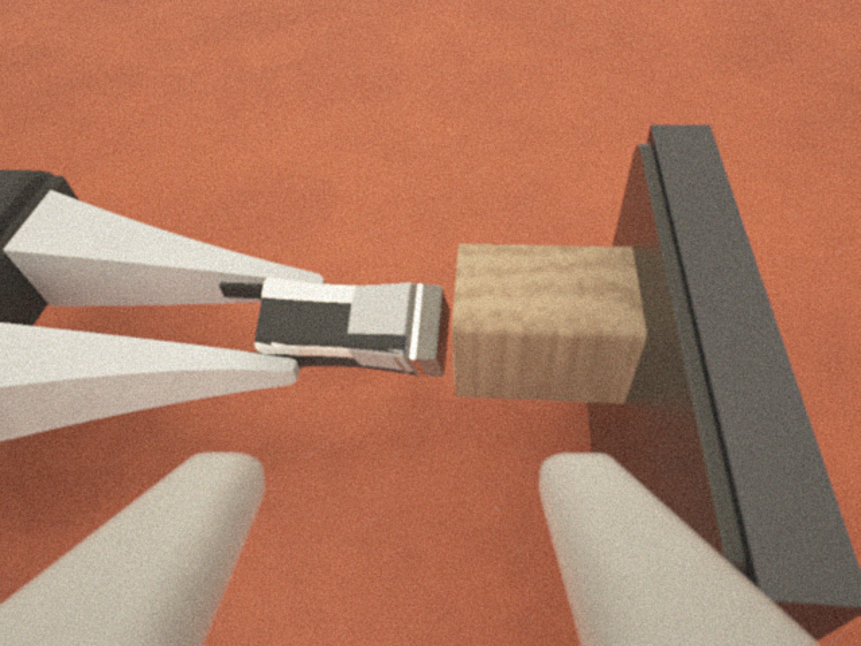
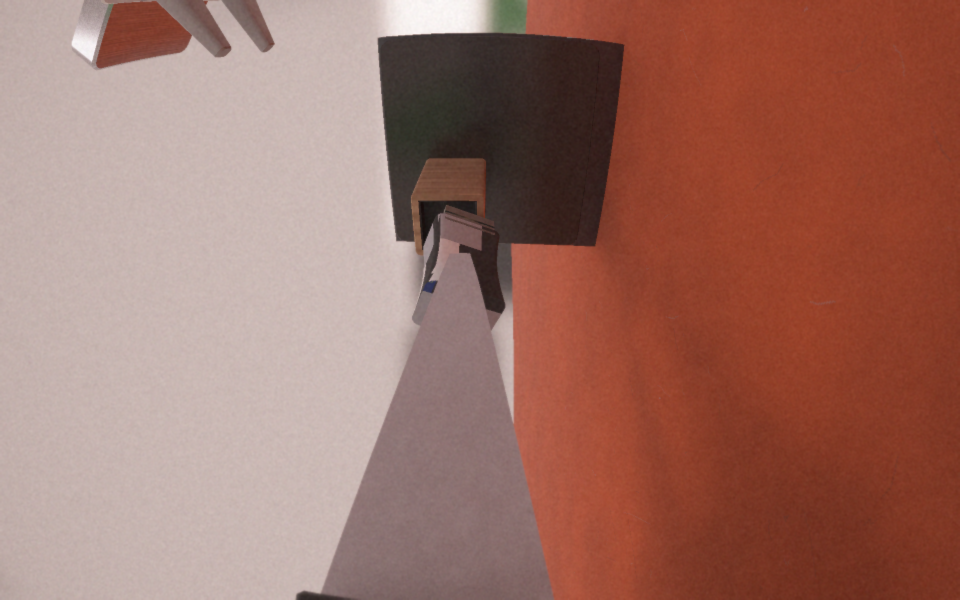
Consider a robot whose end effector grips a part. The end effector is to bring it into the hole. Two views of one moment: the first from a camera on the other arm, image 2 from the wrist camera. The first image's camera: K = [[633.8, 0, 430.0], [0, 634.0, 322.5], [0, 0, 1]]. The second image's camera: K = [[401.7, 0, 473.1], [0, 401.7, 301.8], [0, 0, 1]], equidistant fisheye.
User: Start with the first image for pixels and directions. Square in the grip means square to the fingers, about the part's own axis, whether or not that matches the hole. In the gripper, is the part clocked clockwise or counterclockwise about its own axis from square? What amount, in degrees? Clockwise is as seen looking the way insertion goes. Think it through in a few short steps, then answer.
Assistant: Across its tip, its midline runs from (440, 367) to (446, 299)
Square in the fingers, that would run from (439, 361) to (447, 306)
So it's rolled about 22° clockwise
Final answer: 22 degrees clockwise
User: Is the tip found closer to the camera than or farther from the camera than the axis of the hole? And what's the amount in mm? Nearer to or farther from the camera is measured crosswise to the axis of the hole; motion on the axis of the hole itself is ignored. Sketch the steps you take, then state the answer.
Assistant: The first image: tip at (443, 332), hole at (456, 321)
The second image: tip at (461, 231), hole at (448, 226)
Let g be the gap along the axis, d the offset away from the first image's camera, and s the offset downward in the first image
s ≈ 3.2 mm
In the first image it looks 3.4 mm out along the axis: 1.0 g - 0.05 d = 3.4
In the second image it looks 5.5 mm across the axis (right is positive): 0.89 d + 0.46 s = 5.5
Solving: g = 3.6 mm, d = 4.5 mm
Final answer: 4.5 mm farther
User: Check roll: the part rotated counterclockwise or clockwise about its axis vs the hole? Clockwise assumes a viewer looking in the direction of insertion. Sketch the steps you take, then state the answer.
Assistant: Across its tip, its midline runs from (440, 367) to (446, 299)
Matched to the hole, that would run from (439, 361) to (447, 306)
So it's rolled about 22° clockwise
Final answer: Clockwise
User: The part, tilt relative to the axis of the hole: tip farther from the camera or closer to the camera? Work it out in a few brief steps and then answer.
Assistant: Tip at (443, 332)
30 mm back along its center line: (334, 327)
If it were straight, that would be at (332, 329)
The difference has a component of 1.8 px farther from the camera
At about 0.91 px/mm, that's 1.8 / 0.91 = 2.0 mm
Its back end leans asin(2.0 / 30) = 4° that way, so its tip points closer to the camera
Final answer: Closer
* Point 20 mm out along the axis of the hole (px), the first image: (379, 318)
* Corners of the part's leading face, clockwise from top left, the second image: (447, 205), (492, 220), (474, 256), (431, 242)
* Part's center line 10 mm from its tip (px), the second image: (460, 245)
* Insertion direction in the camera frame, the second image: [0.04, -0.64, 0.77]
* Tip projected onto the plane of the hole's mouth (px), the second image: (461, 227)
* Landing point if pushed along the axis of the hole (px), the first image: (457, 333)
